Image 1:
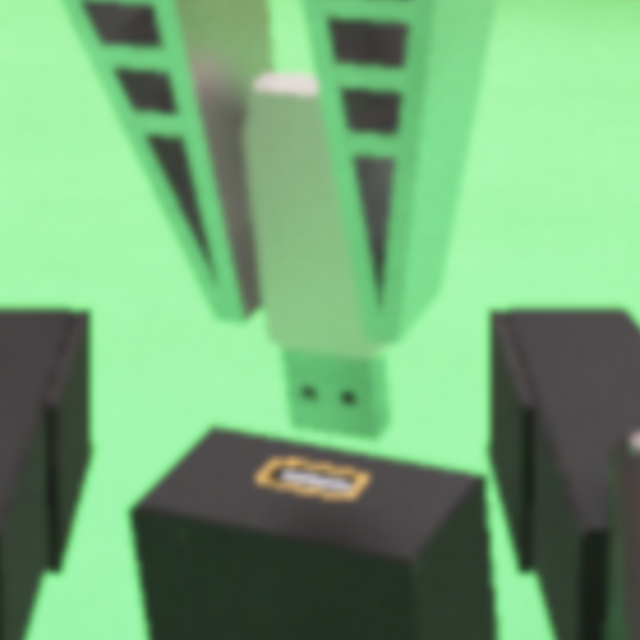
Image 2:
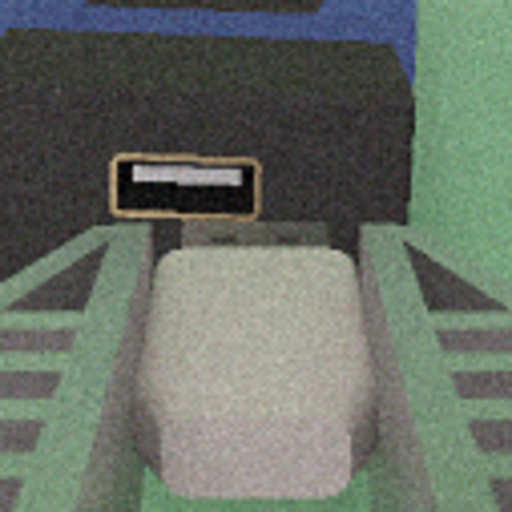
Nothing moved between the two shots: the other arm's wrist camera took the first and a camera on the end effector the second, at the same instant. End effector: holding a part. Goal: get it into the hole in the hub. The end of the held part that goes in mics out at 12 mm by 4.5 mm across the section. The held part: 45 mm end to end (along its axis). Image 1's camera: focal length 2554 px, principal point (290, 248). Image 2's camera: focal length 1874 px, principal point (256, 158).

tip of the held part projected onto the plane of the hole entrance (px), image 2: (255, 215)
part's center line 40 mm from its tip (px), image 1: (307, 127)
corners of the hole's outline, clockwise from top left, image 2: (117, 158), (255, 164), (253, 215), (116, 210)
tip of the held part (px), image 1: (341, 426)
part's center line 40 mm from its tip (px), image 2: (256, 424)
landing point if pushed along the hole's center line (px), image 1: (348, 496)
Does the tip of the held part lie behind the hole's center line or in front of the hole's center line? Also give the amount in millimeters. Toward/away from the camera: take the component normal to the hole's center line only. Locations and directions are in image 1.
in front, 5.2 mm
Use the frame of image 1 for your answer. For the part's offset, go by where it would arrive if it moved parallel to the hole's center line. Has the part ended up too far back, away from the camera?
No
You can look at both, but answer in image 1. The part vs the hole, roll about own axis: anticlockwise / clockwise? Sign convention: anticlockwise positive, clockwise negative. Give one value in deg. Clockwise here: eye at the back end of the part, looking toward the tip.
+2
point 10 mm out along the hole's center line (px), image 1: (304, 409)
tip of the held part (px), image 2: (255, 246)
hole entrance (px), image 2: (185, 187)
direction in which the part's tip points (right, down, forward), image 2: [0.00, -0.23, 0.97]
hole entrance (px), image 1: (312, 478)
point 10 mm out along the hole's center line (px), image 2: (181, 216)
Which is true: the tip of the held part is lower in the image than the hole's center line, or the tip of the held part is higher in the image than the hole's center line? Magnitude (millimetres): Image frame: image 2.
lower, 2.6 mm
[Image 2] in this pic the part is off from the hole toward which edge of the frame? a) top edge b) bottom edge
b
